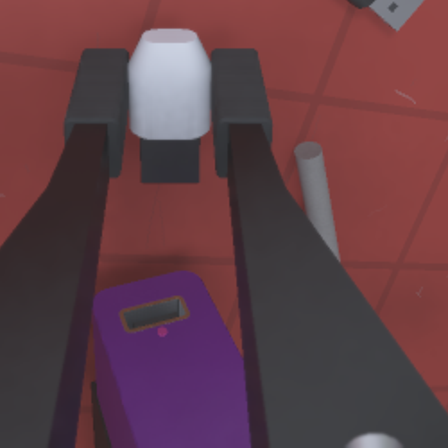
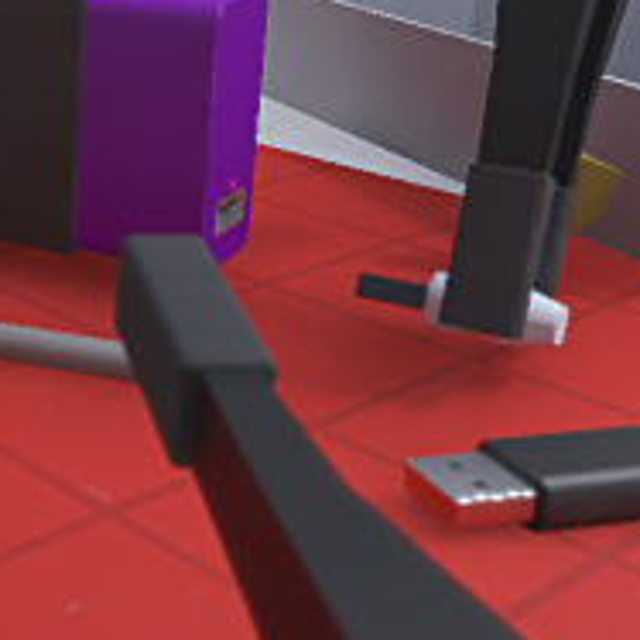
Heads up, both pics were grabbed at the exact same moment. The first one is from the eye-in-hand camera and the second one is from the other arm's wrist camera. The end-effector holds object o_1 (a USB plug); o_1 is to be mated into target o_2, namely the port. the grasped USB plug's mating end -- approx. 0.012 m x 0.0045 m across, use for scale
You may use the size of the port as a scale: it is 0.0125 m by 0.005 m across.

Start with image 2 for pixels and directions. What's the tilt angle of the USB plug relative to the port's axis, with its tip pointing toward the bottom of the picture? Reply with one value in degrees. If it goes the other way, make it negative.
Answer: 0
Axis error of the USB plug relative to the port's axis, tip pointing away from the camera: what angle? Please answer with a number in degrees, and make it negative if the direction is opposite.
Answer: 0
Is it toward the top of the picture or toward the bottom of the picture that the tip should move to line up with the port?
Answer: up
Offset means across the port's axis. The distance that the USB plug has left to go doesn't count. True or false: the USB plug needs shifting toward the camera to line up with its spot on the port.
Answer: False
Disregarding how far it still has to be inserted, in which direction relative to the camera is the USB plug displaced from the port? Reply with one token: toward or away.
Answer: toward
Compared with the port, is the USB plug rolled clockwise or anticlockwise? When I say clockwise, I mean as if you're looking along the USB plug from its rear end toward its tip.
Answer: clockwise
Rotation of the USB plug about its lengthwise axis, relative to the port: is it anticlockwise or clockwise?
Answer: clockwise
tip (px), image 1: (170, 177)
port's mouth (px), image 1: (154, 313)
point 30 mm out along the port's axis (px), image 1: (152, 196)
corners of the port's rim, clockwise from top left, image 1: (122, 312), (178, 298), (186, 315), (129, 330)
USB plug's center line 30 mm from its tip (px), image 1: (169, 46)
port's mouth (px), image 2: (229, 211)
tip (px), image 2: (365, 284)
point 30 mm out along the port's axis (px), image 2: (387, 241)
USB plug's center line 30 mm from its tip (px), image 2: (547, 323)
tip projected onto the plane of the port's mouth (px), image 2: (214, 253)
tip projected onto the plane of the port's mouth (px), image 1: (170, 284)
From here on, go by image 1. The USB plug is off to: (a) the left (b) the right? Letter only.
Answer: b
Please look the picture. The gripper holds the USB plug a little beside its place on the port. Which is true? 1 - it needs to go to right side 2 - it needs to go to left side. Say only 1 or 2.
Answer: 2
